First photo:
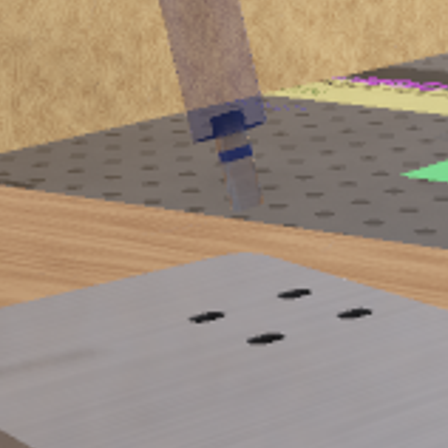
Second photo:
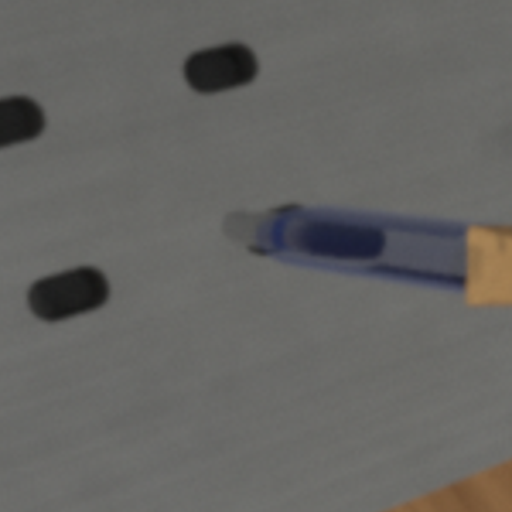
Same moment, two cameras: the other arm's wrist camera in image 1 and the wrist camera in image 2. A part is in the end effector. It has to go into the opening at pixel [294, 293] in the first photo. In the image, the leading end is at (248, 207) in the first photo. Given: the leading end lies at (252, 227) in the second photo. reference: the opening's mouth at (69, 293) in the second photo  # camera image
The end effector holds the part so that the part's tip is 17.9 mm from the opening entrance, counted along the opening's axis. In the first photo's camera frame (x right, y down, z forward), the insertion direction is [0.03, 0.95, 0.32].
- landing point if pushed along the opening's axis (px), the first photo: (250, 309)
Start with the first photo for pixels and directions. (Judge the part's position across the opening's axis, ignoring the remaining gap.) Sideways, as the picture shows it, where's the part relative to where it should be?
Too far left
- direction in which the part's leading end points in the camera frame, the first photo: [0.23, 0.93, 0.28]
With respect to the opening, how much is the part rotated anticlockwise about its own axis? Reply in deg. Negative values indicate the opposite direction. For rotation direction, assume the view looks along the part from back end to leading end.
-18
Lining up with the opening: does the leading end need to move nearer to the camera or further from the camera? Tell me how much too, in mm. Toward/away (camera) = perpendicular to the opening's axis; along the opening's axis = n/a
further, 8.7 mm
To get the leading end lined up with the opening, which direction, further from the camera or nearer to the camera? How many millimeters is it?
further, 8.7 mm
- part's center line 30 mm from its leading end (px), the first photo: (205, 28)
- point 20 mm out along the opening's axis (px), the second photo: (129, 291)
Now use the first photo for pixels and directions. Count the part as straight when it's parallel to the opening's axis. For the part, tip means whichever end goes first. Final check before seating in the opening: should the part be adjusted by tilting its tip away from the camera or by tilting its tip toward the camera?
It should be adjusted by tilting its tip 2° away from the camera.
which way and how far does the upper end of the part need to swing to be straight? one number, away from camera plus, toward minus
-2°
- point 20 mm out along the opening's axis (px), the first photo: (293, 182)
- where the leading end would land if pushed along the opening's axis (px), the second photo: (189, 235)
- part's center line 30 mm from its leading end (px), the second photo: (456, 255)
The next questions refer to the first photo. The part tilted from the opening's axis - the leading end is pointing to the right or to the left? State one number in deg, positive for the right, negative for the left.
12
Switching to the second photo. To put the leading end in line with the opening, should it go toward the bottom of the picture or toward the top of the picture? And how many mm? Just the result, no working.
down, 5.4 mm
